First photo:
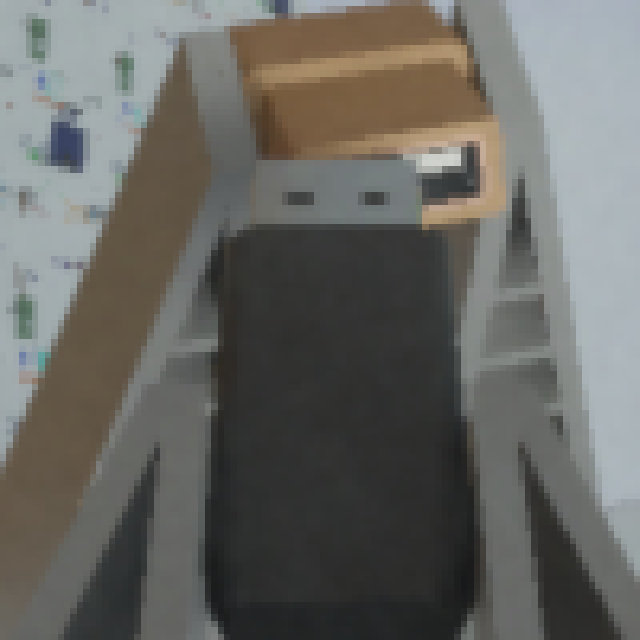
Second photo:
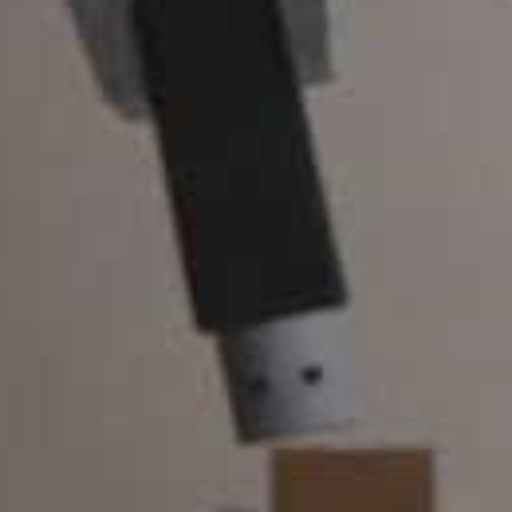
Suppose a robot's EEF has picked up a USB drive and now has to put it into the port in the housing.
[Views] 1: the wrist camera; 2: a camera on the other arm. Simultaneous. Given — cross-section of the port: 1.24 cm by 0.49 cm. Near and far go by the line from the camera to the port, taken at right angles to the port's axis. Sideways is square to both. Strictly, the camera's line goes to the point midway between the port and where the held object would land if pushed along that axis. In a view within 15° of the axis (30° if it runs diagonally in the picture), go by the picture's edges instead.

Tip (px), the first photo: (337, 185)
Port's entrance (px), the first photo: (401, 182)
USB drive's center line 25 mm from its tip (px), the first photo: (338, 370)
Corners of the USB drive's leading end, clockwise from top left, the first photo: (254, 159), (419, 159), (419, 210), (255, 210)
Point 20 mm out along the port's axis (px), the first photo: (473, 295)
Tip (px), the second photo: (300, 435)
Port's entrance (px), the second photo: (352, 450)
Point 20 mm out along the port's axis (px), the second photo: (352, 255)
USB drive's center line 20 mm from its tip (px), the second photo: (257, 244)
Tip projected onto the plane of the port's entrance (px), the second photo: (299, 450)
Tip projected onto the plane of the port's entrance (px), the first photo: (332, 177)
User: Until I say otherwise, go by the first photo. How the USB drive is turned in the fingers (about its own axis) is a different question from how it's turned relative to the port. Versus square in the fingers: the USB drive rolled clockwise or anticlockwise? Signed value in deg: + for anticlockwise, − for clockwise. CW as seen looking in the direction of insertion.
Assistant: 0.0
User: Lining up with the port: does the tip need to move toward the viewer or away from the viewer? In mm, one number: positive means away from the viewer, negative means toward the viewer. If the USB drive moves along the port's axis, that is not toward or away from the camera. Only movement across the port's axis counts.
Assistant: 3.2
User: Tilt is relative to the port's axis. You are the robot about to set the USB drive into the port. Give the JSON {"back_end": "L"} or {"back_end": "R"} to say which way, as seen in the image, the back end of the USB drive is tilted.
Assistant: {"back_end": "L"}
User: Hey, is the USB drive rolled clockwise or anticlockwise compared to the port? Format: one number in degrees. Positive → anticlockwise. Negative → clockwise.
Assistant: -3.4
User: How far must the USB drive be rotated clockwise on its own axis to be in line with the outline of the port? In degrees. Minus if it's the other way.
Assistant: -3.4
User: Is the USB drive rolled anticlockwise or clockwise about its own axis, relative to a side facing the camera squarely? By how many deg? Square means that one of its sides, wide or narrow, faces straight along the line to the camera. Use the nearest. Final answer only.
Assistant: 0.0°
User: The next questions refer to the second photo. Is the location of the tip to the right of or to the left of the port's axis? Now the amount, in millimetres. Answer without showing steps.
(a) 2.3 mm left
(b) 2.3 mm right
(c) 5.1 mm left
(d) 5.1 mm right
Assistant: c
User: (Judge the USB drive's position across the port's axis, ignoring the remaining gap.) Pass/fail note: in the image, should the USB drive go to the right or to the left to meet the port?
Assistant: To the right
